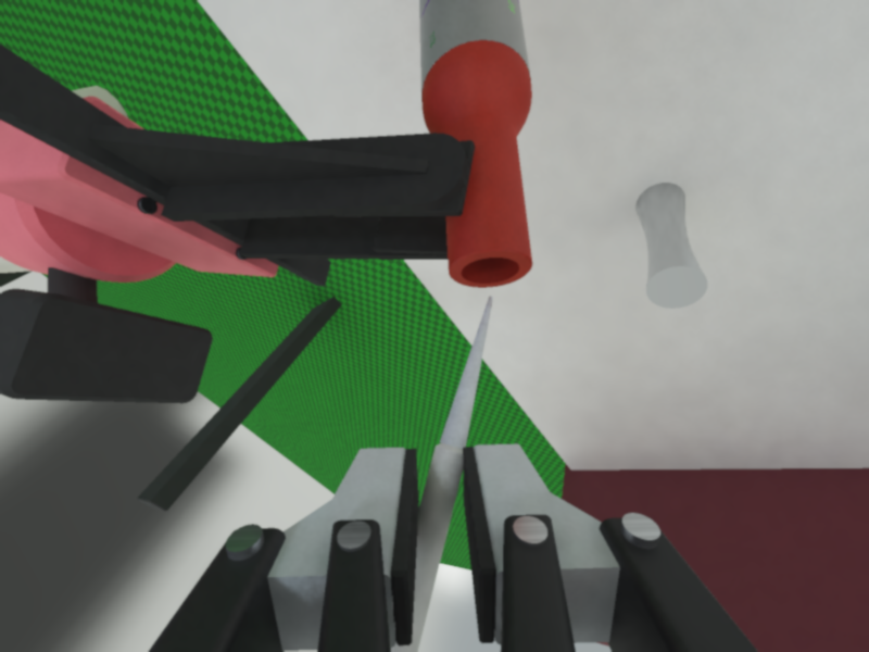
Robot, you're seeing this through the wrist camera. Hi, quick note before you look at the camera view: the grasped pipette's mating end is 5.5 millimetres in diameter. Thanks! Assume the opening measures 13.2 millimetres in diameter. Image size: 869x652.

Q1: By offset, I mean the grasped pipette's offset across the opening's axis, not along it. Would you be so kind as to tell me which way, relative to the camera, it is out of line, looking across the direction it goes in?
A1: Away from the camera
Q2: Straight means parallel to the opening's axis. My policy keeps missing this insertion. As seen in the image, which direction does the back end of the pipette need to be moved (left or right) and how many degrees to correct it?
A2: Right, 18 degrees
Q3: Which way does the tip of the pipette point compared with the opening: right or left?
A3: Right
